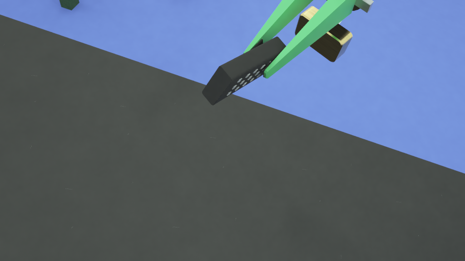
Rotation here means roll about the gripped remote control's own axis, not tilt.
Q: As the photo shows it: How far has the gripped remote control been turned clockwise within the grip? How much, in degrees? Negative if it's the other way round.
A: +14
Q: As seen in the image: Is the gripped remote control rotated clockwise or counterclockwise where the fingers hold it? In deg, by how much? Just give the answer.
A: clockwise, 14°
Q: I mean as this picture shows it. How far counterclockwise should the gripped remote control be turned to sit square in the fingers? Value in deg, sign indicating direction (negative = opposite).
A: +14
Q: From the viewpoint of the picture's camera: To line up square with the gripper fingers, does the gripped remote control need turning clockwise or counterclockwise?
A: counterclockwise
